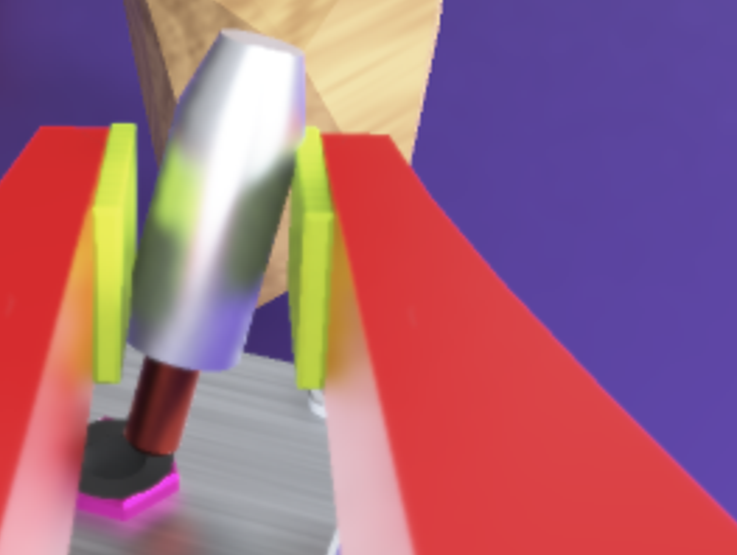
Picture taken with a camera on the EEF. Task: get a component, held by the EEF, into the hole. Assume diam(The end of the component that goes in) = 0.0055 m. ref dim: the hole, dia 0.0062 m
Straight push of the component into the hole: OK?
No. Swing the component's top 15 degrees to the left and 15 degrees toward the viewer, pivoting on its tip. Move the component 3.4 mm to the left and 1.1 mm away from the viewer. Then push it straight in.

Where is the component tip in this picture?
[149, 446]

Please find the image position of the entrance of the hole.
[114, 457]

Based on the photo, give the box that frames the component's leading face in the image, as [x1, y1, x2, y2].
[129, 436, 168, 456]

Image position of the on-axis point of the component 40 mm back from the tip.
[261, 46]

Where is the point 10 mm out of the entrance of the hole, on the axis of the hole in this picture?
[113, 375]

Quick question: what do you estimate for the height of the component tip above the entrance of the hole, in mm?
2.2 mm

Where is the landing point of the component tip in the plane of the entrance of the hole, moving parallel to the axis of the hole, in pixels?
[149, 464]
